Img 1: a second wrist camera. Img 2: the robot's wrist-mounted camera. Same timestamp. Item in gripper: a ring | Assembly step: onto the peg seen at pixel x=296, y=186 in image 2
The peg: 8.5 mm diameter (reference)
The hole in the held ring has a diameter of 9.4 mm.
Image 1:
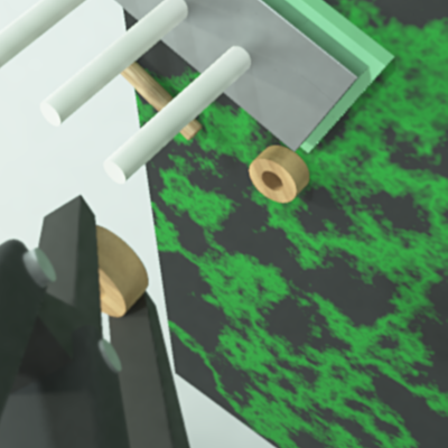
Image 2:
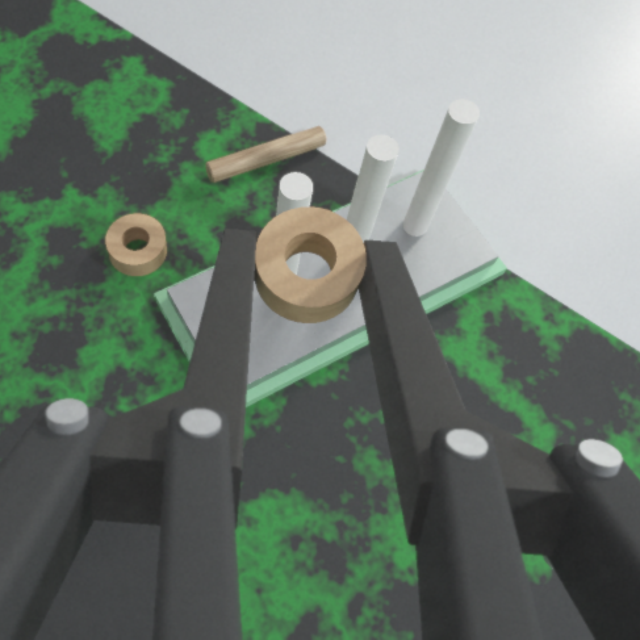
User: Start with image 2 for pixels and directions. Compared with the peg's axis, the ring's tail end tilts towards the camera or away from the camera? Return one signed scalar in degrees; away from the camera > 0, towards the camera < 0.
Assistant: -4
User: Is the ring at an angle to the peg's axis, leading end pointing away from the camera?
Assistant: Yes
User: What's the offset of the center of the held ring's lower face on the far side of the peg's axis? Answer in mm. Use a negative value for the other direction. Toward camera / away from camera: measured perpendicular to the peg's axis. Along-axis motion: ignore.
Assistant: -43.8
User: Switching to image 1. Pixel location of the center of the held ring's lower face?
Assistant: (113, 257)
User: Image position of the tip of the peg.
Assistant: (114, 172)
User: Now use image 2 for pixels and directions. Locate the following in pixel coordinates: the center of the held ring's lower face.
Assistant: (306, 274)
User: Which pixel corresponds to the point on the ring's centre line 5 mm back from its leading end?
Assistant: (309, 263)
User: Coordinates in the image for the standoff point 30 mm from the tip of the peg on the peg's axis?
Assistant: (308, 108)
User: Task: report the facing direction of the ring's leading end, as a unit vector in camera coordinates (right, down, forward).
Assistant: [-0.02, 0.40, 0.92]
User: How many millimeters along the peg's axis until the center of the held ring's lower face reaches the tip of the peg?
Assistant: 34.4 mm
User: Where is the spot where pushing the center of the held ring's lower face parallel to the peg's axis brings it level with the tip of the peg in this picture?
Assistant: (291, 345)
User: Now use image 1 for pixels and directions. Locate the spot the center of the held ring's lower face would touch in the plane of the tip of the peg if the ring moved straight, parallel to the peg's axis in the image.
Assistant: (213, 161)
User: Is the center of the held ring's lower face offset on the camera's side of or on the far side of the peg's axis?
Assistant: Camera's side
